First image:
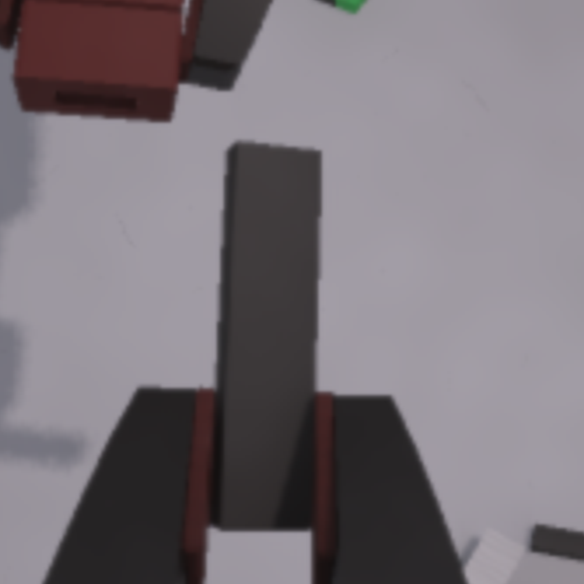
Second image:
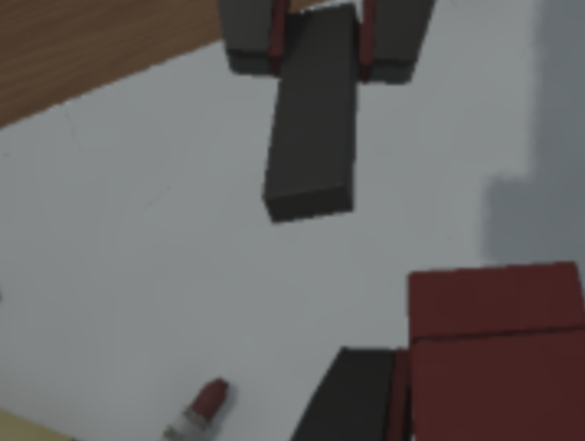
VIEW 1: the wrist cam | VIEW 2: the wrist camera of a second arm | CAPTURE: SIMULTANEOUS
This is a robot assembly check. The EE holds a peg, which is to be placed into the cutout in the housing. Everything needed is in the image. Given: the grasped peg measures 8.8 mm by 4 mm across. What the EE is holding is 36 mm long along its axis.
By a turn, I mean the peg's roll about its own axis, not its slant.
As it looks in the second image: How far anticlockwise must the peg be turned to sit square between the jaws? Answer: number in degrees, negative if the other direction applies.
-16.3
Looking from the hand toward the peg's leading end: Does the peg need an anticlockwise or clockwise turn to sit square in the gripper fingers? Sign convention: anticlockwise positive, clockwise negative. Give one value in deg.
16.3
